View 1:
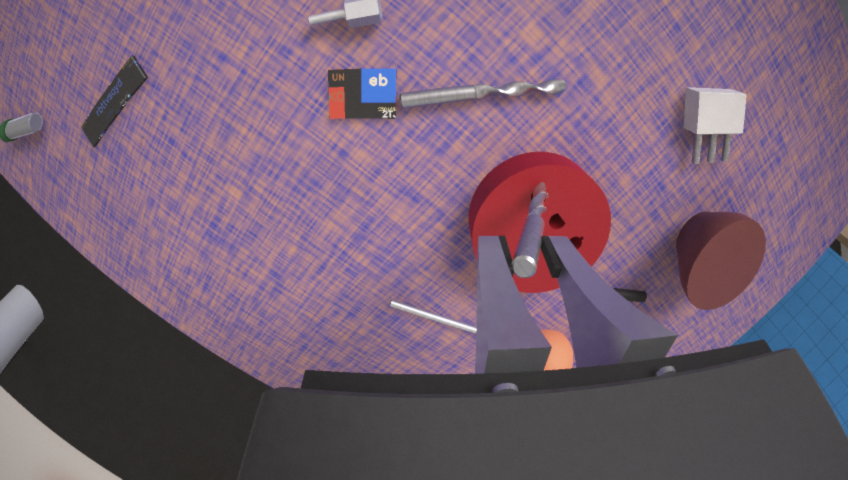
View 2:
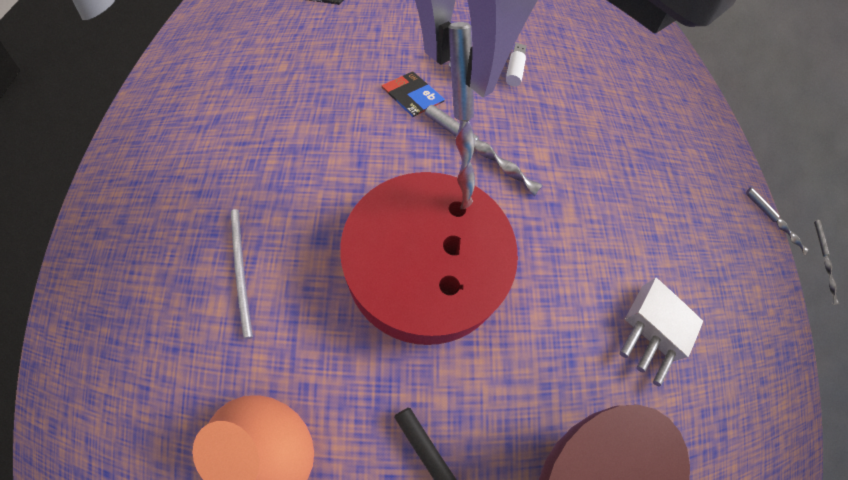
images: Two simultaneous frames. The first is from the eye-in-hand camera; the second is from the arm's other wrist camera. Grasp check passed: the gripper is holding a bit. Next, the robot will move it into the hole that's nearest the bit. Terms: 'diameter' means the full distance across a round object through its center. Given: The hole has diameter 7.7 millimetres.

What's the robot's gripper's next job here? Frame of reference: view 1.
Swing the bit's rear end 20° right and 4° toward the bottom of the picture, pivoting on its leading end. Move the bit 1.0 mm left and 4.3 mm toward the bottom of the picture. Then slide it straight in.
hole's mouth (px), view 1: (538,196)
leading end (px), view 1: (542,189)
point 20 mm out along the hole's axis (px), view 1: (550,216)
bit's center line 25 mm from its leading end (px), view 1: (538,206)
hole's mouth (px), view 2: (457,209)
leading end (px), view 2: (466,204)
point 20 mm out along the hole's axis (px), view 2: (465,183)
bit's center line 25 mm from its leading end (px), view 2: (465,156)
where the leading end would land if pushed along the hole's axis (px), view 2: (466,205)
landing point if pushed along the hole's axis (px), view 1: (541,188)
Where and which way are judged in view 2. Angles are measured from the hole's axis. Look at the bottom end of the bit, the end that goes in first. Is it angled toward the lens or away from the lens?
toward
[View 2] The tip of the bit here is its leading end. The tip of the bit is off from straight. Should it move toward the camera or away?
away
